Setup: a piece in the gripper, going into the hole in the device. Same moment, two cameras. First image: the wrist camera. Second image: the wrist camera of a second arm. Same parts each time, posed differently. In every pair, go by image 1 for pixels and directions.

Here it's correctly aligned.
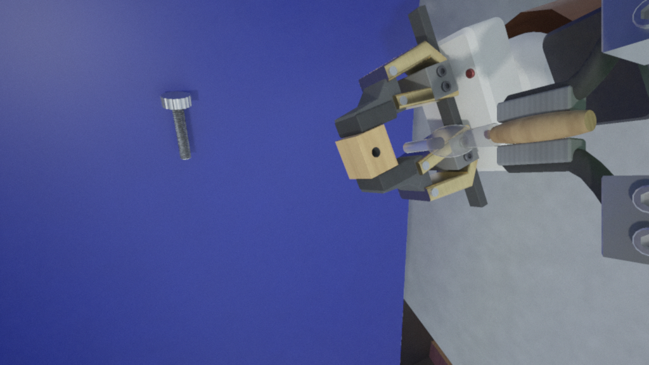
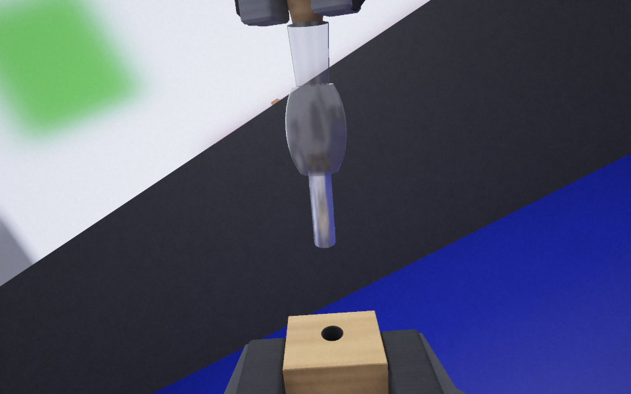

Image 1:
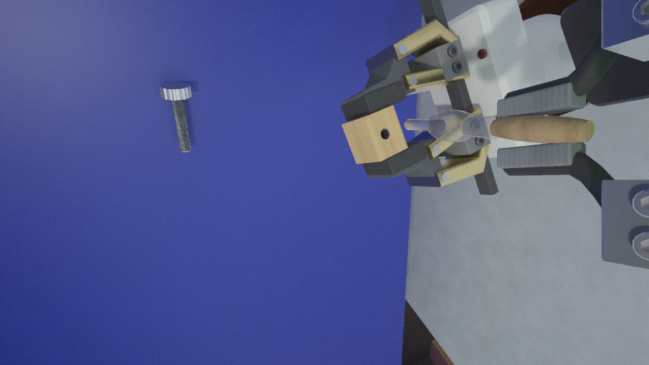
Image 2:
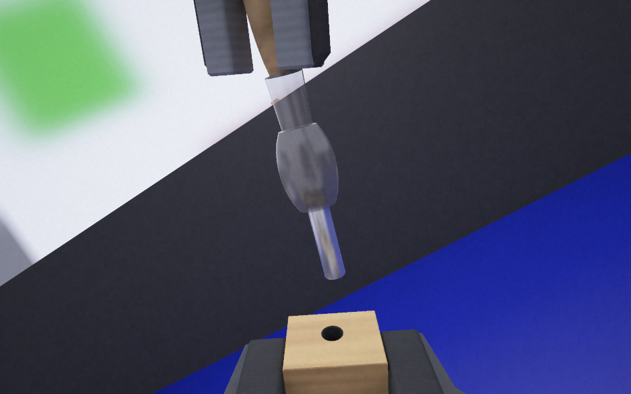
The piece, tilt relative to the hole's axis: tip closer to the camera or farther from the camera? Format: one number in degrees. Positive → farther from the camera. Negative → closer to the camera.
3
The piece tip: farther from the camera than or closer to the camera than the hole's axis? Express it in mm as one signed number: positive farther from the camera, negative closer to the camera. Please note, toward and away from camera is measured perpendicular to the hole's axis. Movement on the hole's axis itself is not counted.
0.8
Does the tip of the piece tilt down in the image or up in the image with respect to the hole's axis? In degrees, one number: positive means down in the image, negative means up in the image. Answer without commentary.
-10
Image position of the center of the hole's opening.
(385, 134)
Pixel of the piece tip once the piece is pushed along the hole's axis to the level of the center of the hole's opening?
(385, 129)
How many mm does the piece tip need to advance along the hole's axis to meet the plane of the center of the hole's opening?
15.8 mm

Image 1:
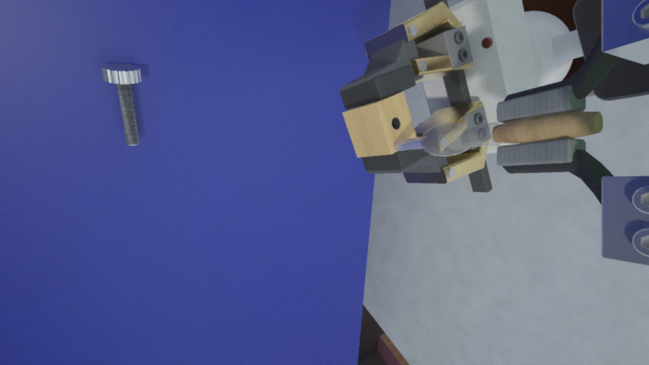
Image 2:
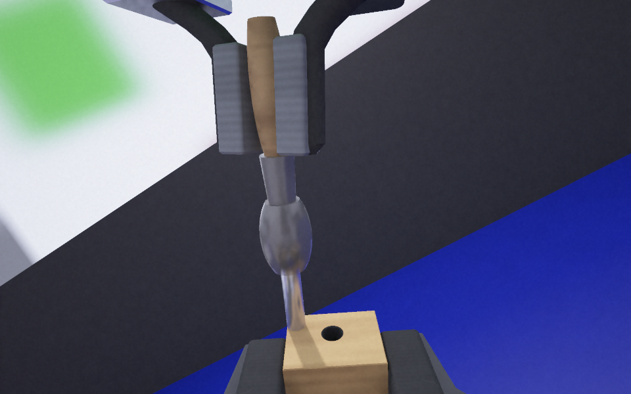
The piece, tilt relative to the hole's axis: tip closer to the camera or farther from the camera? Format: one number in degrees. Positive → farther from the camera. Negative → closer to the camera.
1
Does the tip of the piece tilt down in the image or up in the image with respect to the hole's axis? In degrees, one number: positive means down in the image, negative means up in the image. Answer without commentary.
0
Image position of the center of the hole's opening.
(396, 123)
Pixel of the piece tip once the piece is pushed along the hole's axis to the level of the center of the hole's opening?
(396, 145)
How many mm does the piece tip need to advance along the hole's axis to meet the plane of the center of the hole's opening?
0.2 mm
